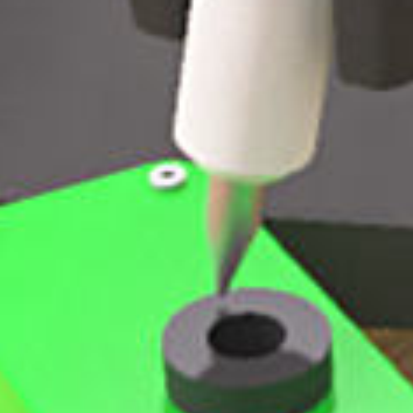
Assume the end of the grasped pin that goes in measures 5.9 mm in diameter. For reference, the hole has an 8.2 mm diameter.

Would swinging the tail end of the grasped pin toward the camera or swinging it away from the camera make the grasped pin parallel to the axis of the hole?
Toward
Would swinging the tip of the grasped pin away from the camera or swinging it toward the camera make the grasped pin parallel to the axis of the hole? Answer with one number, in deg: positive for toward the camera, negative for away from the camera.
-2
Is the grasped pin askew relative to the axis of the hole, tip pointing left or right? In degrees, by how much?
11 degrees left
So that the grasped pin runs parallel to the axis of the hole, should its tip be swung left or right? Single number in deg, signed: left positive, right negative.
-11
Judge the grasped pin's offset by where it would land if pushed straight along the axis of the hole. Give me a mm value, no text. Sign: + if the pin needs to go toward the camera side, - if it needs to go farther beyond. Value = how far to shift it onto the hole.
5.7
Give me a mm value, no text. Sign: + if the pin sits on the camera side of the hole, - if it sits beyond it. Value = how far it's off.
-5.7
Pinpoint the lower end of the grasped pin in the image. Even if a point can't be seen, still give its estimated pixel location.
[220, 295]
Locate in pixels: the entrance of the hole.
[246, 335]
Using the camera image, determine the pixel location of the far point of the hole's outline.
[244, 312]
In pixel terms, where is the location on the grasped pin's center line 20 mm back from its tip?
[247, 122]
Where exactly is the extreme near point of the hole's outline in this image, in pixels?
[248, 359]
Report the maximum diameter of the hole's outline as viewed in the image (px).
82
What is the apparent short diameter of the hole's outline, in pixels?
47
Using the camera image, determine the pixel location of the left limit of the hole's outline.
[205, 338]
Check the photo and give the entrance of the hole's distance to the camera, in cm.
22.4 cm
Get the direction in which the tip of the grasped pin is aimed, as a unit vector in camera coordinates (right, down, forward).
[-0.16, 0.84, 0.52]
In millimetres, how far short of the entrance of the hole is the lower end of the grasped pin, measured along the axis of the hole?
1.2 mm
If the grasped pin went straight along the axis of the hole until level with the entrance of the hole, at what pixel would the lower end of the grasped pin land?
[221, 304]
